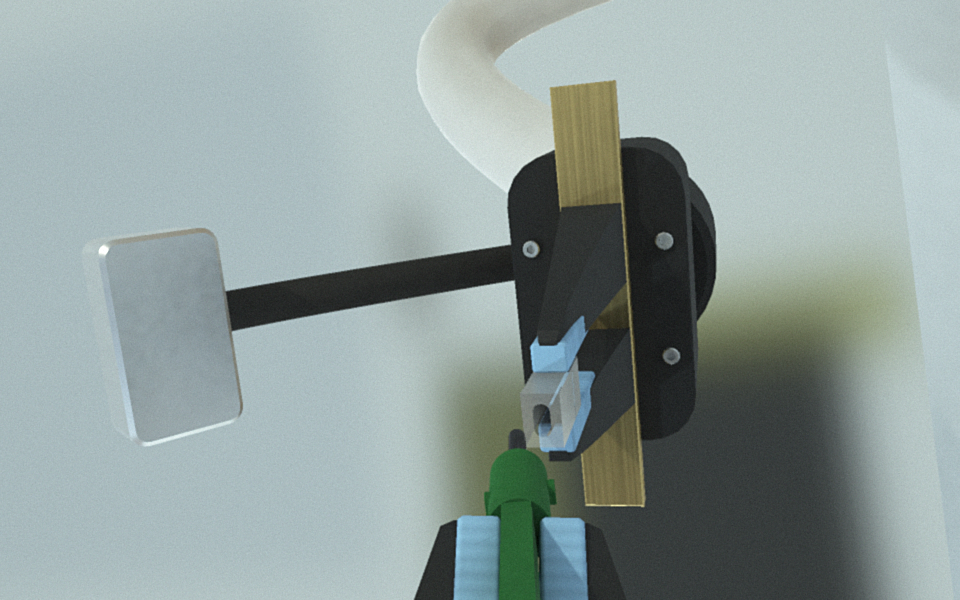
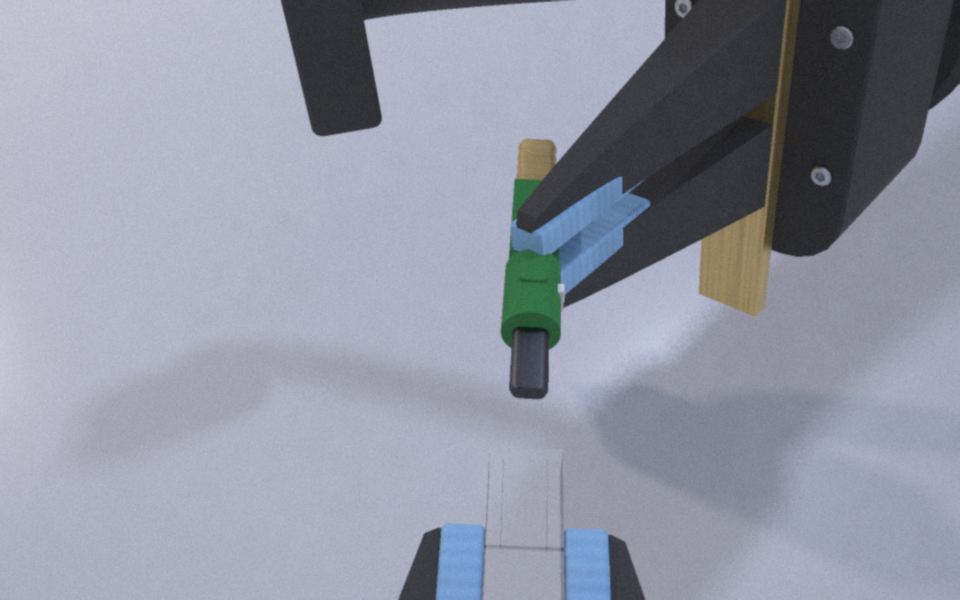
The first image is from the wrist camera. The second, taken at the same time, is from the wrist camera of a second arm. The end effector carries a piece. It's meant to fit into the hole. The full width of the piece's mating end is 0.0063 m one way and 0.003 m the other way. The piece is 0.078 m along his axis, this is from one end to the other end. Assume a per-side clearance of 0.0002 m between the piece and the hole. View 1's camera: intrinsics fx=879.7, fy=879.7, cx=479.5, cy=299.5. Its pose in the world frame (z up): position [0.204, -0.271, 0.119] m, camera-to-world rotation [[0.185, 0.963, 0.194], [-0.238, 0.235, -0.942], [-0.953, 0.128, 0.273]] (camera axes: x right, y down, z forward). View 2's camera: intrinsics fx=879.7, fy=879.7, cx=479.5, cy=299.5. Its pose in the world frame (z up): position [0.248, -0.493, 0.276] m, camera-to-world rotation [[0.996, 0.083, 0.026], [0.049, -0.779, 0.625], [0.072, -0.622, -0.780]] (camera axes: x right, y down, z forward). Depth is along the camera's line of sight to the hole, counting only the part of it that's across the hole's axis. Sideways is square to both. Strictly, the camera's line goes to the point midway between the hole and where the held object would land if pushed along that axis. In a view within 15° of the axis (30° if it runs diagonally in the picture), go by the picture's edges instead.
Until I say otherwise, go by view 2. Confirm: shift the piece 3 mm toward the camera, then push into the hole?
No. That move goes the wrong way. Swing the piece's back end 12.4° toward the camera, pivoting on its tip. Shift the piece 3 mm away from the camera. Then guide it straight in.

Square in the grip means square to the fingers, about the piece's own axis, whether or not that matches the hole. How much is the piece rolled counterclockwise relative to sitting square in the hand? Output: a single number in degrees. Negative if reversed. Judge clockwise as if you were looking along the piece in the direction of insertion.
7.6

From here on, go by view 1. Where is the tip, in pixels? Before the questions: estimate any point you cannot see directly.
(517, 443)

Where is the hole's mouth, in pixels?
(542, 420)

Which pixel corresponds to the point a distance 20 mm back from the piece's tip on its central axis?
(518, 493)

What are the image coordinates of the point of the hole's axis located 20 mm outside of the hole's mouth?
(520, 463)

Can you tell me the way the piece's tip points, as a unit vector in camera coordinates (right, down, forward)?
[0.03, -0.24, 0.97]

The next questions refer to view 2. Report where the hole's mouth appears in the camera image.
(525, 460)

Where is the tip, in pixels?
(528, 393)

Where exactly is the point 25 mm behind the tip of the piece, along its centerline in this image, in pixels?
(532, 293)

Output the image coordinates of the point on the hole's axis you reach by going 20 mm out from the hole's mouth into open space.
(527, 352)

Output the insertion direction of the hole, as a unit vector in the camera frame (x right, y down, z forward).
[-0.05, 0.78, -0.62]

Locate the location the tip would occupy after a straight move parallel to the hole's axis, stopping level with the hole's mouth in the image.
(527, 452)

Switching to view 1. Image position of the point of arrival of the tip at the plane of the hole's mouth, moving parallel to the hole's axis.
(529, 422)
